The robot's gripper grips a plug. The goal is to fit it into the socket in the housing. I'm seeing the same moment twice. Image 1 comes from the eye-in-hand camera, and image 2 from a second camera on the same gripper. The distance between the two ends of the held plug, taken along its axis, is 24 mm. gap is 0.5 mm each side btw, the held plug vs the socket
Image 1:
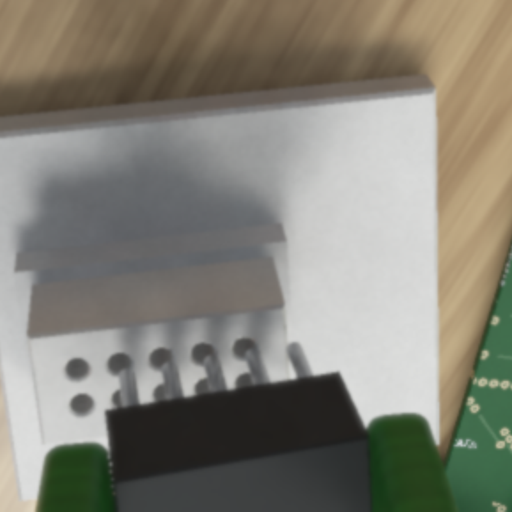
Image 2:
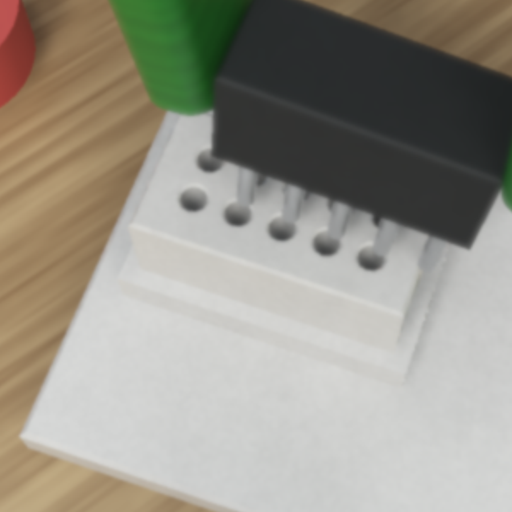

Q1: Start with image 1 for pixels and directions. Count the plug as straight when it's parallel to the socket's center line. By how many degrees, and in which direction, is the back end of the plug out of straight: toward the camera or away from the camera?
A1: 4°, toward the camera
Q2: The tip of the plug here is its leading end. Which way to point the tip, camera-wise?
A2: Toward the camera.
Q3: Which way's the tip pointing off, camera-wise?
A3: Away from the camera.
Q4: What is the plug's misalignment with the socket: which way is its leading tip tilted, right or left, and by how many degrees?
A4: Left, 4 degrees
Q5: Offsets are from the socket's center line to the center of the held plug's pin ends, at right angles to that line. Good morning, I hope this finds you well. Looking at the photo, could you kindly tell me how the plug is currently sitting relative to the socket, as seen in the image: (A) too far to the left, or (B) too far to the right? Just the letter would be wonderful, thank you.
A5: B
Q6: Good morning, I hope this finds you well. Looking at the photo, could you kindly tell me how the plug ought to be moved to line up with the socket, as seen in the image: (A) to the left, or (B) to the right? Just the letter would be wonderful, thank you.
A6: A
